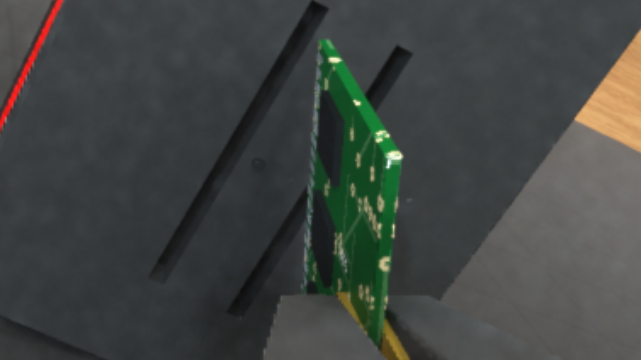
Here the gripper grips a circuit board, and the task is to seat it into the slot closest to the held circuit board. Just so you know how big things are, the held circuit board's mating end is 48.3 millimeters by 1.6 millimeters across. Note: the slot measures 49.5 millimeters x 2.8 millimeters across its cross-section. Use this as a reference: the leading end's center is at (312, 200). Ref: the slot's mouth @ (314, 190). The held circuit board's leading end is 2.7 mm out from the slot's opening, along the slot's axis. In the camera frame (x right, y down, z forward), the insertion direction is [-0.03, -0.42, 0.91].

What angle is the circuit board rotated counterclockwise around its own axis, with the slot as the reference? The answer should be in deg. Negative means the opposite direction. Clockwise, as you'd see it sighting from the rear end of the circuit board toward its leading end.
27
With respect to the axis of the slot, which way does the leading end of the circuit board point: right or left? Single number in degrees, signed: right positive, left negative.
-1
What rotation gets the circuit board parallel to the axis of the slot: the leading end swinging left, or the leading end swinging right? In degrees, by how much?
right, 1°
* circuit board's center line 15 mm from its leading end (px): (329, 248)
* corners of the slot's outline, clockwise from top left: (396, 44), (413, 53), (241, 319), (225, 312)
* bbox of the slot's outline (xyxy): [225, 44, 413, 319]
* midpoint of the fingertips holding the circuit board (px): (352, 309)
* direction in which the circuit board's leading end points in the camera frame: [-0.05, -0.39, 0.92]
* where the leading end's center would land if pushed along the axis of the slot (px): (310, 192)
